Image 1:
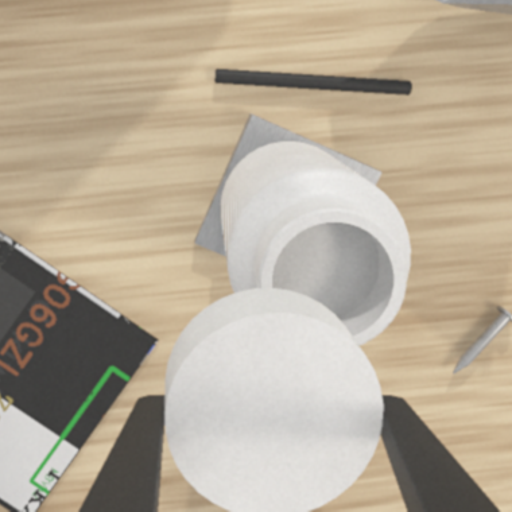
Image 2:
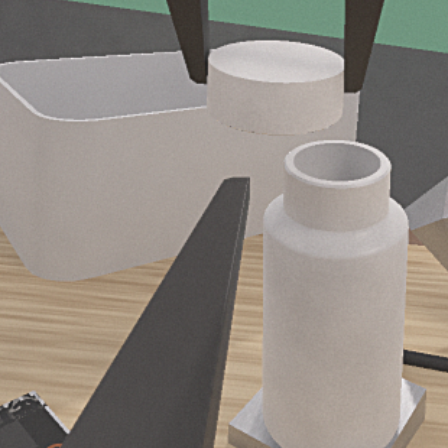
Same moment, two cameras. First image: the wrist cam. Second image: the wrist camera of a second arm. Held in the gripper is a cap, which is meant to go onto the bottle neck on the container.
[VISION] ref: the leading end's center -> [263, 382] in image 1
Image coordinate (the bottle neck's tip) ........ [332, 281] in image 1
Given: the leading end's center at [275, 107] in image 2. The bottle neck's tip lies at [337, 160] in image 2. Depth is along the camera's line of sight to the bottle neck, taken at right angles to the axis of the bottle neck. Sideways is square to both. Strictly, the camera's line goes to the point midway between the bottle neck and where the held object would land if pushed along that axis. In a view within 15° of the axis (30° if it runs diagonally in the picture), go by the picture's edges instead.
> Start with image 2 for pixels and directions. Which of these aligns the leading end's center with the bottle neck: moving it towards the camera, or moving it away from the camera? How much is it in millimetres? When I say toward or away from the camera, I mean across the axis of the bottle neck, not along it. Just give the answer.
away, 11.9 mm

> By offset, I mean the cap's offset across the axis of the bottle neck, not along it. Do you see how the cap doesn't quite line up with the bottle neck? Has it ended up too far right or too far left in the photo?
It's ended up too far left.

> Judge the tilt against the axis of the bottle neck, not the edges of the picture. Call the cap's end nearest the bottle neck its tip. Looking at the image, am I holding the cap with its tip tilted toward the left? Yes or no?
Yes

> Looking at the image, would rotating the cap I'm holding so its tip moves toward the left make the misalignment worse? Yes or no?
Yes

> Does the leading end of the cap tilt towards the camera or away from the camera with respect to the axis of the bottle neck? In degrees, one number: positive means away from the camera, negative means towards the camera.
1
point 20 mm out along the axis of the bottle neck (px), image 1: [350, 310]
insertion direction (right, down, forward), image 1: [0.00, -0.16, 0.99]
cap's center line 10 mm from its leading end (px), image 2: [276, 75]
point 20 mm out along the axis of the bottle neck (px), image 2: [338, 101]
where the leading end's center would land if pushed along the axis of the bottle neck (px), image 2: [274, 177]
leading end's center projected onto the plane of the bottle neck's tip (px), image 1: [255, 342]

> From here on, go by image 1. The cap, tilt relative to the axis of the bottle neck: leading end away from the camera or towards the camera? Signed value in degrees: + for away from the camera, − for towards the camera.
-1
